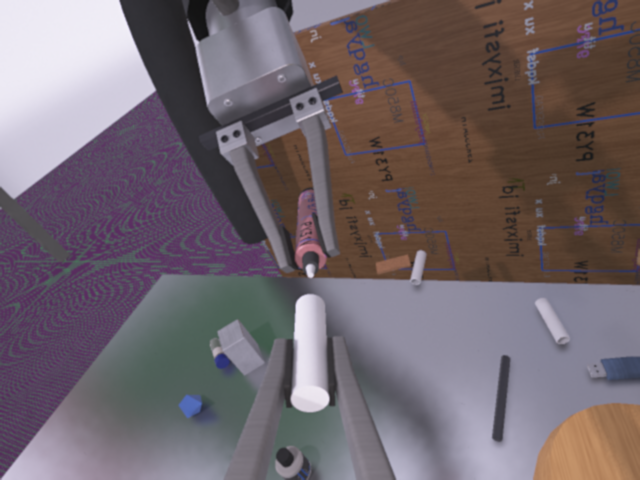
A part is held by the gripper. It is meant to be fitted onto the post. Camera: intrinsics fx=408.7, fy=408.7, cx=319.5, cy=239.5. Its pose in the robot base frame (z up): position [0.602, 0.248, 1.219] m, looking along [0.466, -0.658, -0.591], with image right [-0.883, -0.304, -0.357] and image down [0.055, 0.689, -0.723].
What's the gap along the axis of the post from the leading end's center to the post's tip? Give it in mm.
24 mm
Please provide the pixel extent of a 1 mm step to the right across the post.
2.0
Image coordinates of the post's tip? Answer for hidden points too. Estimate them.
x=310, y=275
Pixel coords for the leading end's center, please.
x=310, y=305
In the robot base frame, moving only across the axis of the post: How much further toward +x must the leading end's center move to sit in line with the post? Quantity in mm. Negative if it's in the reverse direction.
0
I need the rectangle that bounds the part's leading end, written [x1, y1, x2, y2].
[296, 294, 324, 316]
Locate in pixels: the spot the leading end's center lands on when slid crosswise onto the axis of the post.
x=310, y=305
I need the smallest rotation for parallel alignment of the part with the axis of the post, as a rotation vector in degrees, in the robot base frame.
[0, 0, 0]
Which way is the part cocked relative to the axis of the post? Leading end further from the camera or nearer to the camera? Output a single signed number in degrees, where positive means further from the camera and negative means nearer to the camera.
0
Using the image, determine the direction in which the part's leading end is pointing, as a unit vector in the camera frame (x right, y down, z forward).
[-0.02, -0.48, 0.88]
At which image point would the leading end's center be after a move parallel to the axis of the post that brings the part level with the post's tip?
x=310, y=275
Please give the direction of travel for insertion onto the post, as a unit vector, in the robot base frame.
[0.40, -0.90, -0.16]
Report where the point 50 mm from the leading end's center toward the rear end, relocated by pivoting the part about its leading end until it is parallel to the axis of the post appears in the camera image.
x=310, y=397
